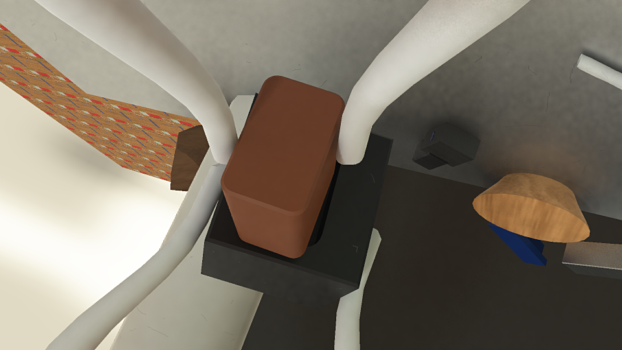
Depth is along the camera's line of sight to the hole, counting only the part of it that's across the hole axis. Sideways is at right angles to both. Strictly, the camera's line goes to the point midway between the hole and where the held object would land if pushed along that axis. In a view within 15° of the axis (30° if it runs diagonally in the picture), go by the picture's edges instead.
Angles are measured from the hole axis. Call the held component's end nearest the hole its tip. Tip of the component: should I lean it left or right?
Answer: Left.

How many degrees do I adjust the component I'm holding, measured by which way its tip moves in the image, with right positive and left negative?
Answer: -10°

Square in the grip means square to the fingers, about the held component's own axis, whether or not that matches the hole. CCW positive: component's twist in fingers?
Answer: -20°

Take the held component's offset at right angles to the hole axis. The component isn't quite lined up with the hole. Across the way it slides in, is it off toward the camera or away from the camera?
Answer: toward

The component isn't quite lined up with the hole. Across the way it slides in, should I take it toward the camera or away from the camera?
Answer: away

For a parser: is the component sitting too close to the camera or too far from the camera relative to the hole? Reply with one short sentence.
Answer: It is too close to the camera.

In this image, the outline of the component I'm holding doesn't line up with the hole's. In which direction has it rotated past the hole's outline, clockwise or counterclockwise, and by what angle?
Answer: Clockwise, 5°.
